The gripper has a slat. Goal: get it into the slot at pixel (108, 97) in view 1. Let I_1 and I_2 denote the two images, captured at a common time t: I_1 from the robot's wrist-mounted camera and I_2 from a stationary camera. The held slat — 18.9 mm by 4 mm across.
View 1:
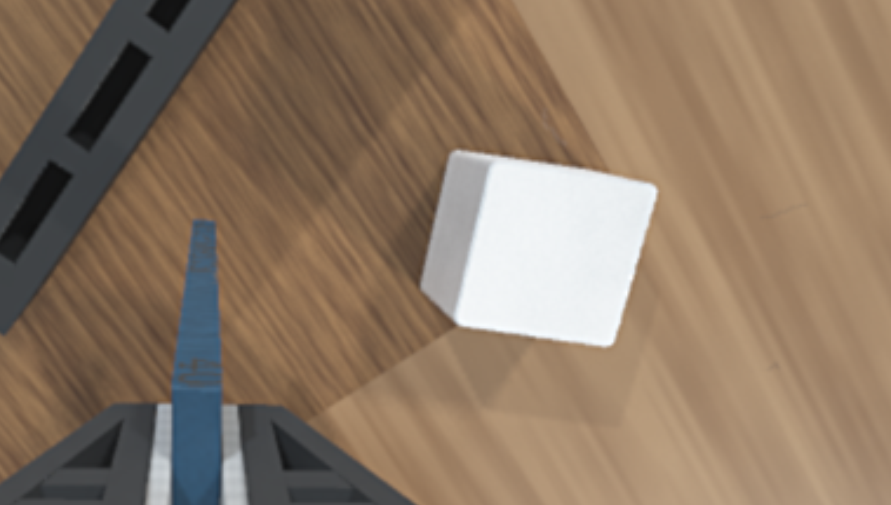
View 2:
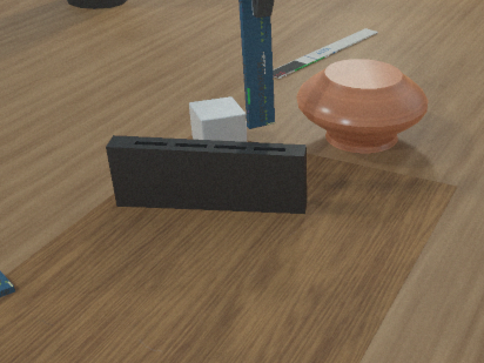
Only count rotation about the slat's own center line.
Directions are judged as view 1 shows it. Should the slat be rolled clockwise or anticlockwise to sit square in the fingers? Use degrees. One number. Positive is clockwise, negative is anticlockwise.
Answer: 0
